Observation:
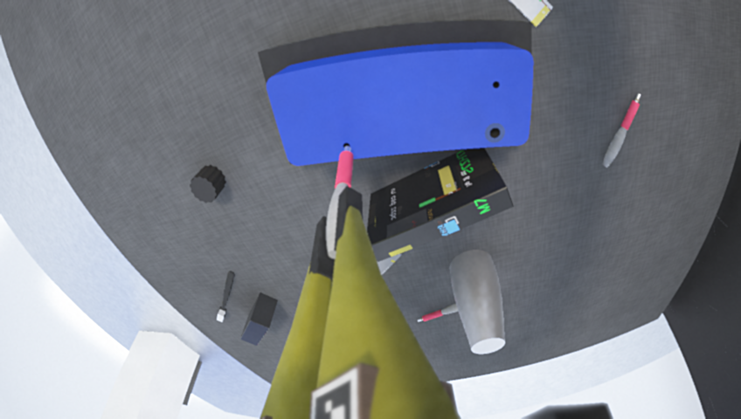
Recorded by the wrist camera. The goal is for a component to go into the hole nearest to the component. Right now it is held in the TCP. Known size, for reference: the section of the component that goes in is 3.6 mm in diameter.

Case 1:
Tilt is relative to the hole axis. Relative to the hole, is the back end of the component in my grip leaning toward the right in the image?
Yes
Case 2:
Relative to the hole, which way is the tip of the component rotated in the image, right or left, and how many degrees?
Left, 5 degrees
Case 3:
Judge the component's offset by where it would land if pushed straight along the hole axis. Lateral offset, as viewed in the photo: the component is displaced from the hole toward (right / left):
Right
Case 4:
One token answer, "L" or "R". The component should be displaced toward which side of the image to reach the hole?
L
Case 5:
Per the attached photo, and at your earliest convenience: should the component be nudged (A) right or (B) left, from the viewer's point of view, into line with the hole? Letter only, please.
B
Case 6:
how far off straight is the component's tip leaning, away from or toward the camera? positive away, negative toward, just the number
-6°
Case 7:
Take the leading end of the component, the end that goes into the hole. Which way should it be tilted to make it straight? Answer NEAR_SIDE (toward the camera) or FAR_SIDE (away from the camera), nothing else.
FAR_SIDE
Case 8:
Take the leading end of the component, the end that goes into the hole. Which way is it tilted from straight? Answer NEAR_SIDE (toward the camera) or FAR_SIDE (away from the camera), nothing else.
NEAR_SIDE
